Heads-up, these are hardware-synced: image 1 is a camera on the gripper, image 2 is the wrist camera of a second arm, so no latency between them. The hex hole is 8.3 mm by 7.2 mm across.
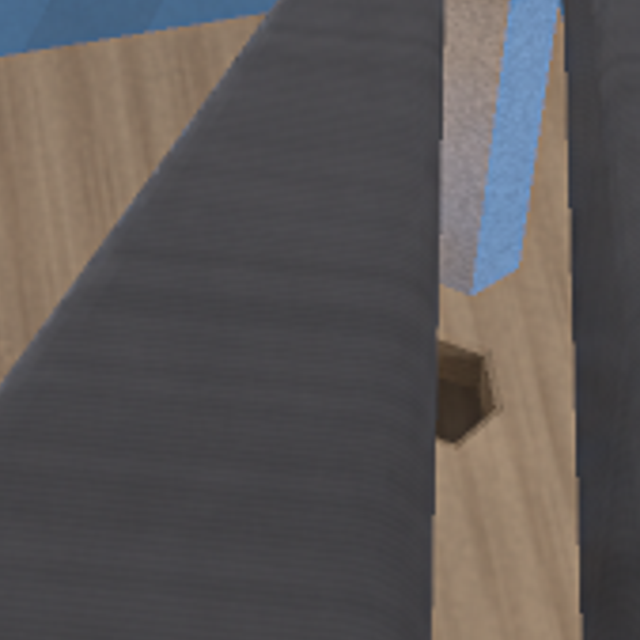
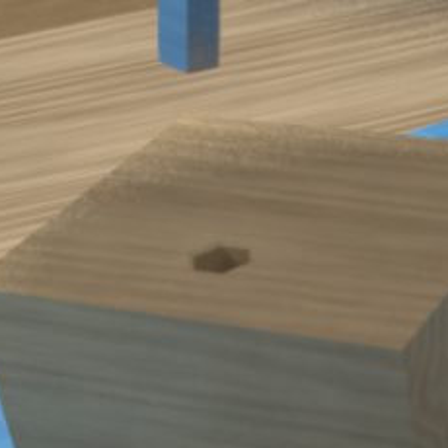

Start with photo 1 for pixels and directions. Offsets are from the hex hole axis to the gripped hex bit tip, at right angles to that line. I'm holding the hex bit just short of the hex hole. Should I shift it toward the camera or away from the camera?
I should shift it toward the camera.
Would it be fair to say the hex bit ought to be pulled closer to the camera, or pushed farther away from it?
pulled
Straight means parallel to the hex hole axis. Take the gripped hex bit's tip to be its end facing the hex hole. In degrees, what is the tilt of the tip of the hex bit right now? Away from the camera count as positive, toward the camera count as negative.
-15°
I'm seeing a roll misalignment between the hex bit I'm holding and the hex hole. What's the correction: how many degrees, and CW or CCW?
5° CCW
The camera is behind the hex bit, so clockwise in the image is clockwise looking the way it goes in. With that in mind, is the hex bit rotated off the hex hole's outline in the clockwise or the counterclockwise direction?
It's rotated off in the clockwise direction.
